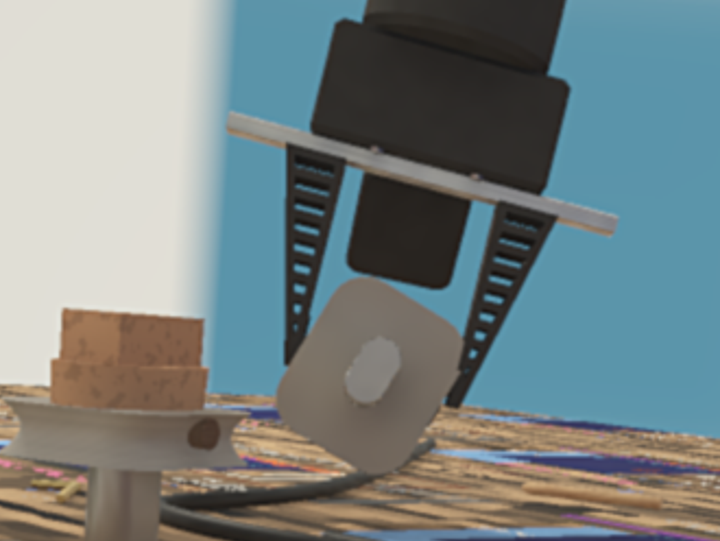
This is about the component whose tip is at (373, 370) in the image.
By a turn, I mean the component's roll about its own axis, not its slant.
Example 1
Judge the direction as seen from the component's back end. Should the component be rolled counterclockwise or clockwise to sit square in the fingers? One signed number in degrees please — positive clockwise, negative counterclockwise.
17
